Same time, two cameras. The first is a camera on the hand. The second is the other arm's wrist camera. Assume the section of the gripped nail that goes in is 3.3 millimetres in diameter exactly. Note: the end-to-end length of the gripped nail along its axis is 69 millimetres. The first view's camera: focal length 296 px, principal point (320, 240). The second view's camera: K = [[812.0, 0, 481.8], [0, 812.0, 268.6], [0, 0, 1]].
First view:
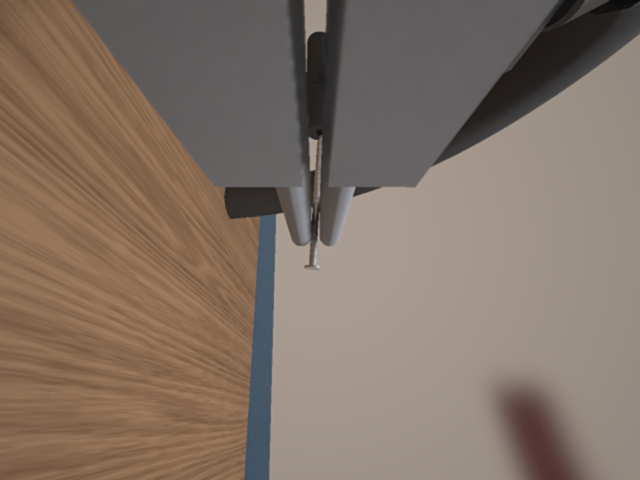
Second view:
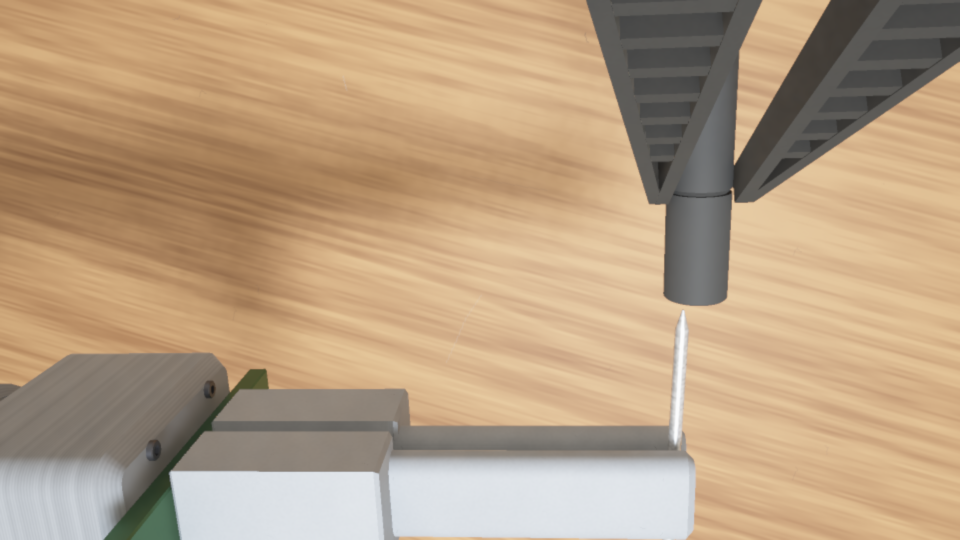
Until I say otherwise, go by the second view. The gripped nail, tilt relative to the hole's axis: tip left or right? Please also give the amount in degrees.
right, 1.6 deg
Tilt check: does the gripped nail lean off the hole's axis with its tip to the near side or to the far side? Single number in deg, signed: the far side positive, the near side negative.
-3.3
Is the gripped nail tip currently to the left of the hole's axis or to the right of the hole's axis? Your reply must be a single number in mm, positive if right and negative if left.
-2.5
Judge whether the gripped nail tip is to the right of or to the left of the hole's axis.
left
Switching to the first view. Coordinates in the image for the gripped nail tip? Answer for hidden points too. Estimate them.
(320, 135)
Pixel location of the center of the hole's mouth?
(320, 132)
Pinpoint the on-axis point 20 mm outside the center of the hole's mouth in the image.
(320, 167)
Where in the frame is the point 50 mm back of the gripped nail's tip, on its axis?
(314, 228)
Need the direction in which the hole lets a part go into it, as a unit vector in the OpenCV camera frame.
[0.00, -0.97, 0.25]
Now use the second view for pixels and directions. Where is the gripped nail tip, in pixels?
(683, 309)
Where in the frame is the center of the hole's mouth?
(694, 296)
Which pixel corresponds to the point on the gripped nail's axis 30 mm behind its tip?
(675, 422)
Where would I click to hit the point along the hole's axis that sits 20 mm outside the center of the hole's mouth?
(691, 376)
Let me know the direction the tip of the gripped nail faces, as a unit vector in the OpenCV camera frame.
[-0.02, -0.94, -0.34]
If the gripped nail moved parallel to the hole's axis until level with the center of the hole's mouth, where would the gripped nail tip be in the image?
(683, 297)
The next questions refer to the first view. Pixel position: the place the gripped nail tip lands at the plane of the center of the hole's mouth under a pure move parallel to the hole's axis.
(320, 129)
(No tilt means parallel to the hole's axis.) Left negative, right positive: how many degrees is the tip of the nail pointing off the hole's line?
3.5°
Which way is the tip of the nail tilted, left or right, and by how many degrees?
Right, 3.5 degrees
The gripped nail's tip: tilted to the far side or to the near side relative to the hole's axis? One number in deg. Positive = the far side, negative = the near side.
1.1
